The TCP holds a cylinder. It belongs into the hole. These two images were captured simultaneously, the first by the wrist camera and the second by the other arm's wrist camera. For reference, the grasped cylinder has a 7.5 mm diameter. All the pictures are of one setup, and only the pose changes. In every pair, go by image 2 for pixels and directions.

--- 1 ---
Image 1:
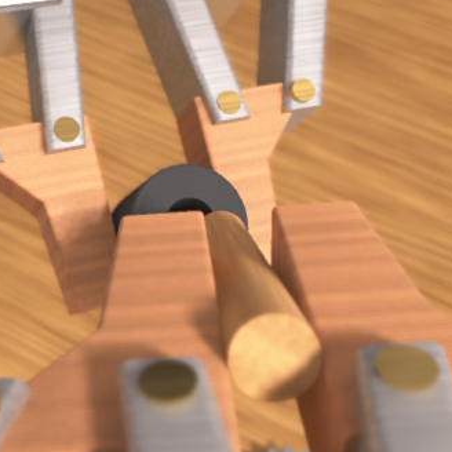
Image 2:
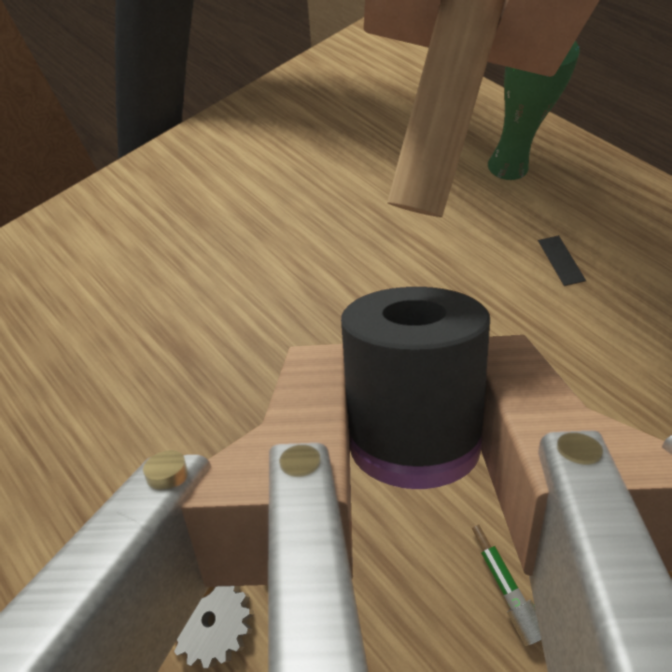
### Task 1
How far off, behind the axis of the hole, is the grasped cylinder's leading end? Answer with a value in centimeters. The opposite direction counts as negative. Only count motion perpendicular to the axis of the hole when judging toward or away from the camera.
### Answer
0.37
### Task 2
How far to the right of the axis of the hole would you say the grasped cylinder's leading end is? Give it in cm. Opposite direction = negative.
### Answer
0.01
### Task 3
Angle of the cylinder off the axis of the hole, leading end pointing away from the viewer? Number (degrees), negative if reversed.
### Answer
-18
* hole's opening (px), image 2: [414, 312]
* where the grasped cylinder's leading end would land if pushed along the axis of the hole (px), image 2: [414, 301]

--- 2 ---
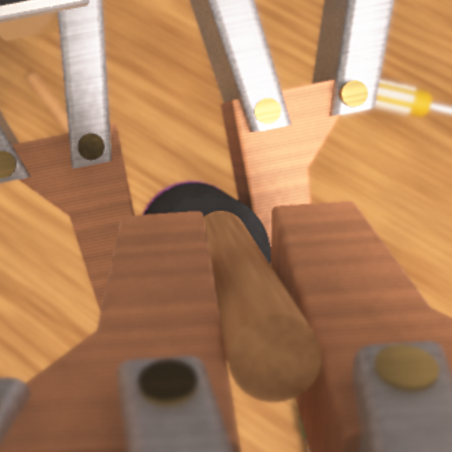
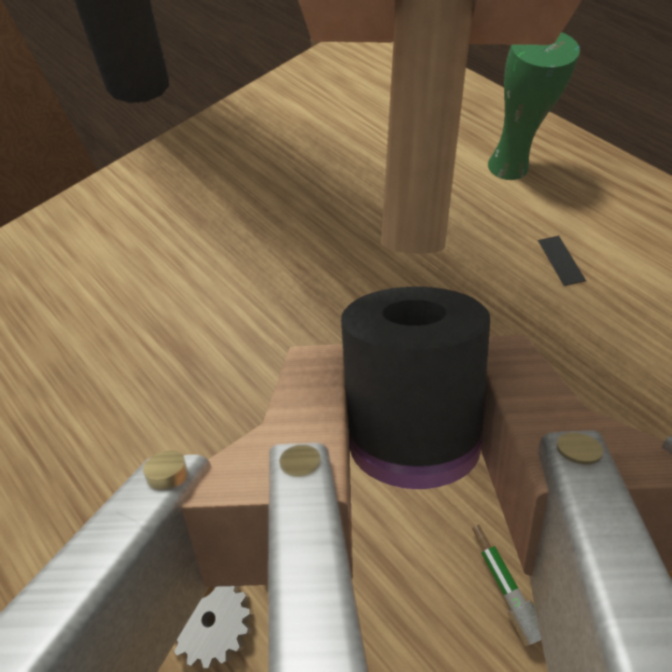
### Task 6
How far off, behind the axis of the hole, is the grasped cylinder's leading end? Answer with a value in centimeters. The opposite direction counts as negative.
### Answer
-0.53
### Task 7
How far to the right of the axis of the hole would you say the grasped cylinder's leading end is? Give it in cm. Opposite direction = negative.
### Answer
-0.01
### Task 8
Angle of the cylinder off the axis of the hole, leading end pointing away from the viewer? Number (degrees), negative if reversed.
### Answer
-1
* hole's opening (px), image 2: [414, 312]
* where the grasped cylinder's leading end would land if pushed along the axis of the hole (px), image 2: [412, 329]

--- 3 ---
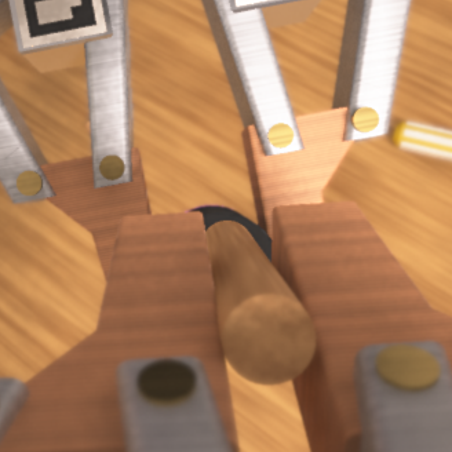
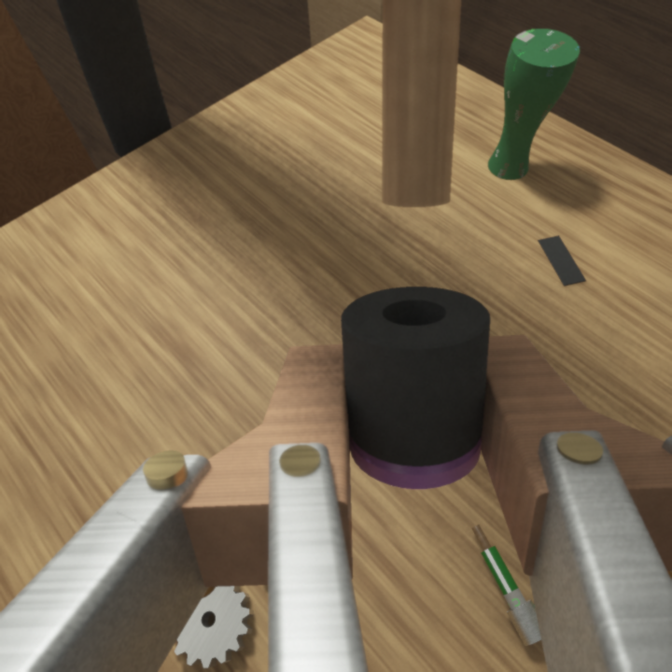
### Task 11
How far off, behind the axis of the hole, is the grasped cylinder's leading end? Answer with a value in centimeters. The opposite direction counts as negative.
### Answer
-0.64
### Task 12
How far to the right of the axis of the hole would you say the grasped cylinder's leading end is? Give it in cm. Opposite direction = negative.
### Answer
0.02
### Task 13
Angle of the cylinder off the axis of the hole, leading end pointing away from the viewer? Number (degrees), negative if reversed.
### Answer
-2
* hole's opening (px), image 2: [414, 312]
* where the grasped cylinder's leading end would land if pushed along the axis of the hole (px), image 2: [415, 332]

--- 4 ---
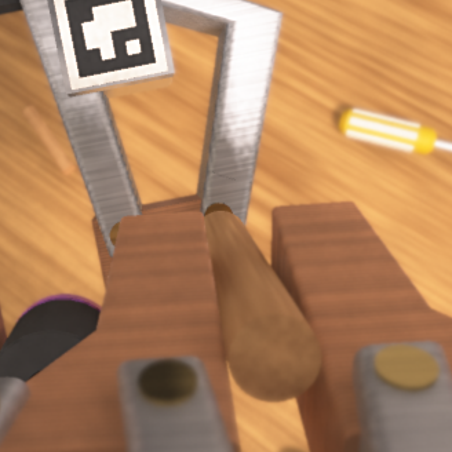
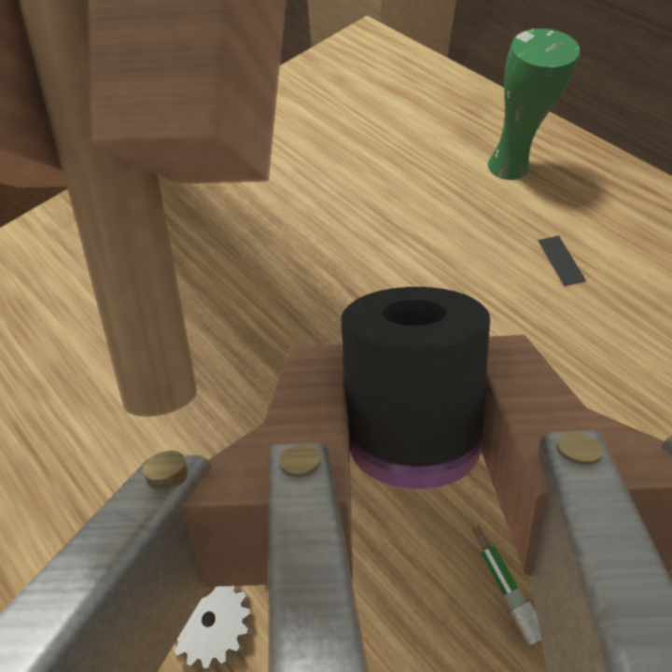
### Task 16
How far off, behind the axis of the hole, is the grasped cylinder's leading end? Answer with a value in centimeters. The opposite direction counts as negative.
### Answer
-1.57
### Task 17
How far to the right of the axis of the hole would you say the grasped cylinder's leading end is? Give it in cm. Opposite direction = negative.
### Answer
-3.12
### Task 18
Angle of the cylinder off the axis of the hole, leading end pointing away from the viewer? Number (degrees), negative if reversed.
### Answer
-1
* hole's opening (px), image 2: [414, 312]
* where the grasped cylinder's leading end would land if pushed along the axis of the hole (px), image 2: [161, 400]
